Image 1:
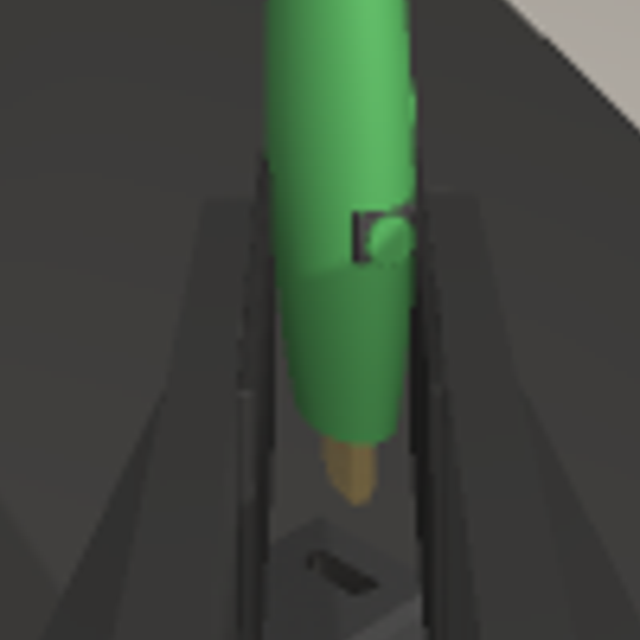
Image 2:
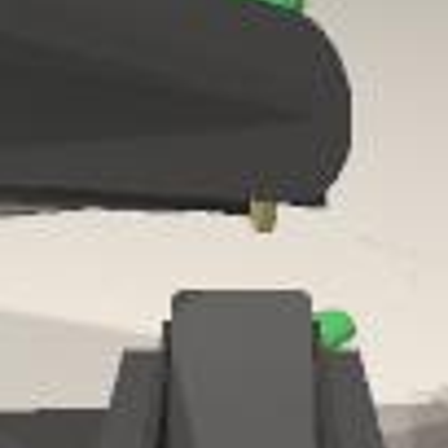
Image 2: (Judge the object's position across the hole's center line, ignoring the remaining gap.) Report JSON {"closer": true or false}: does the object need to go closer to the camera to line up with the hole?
{"closer": false}
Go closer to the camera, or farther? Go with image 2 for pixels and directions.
Farther.
